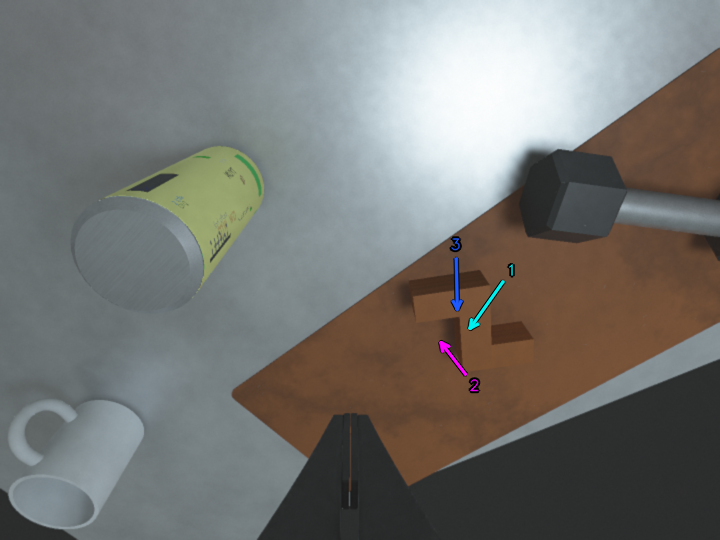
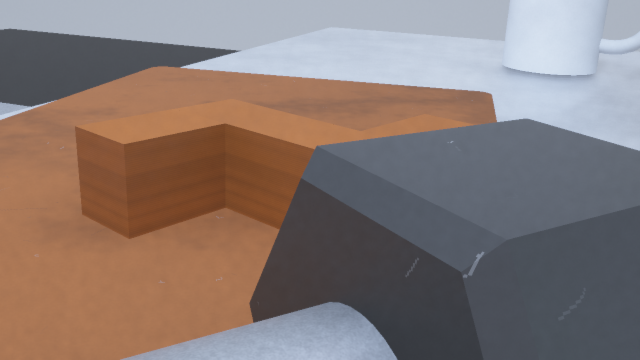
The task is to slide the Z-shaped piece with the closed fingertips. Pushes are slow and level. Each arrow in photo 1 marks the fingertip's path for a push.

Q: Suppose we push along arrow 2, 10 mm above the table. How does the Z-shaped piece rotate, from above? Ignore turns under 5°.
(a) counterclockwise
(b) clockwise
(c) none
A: b
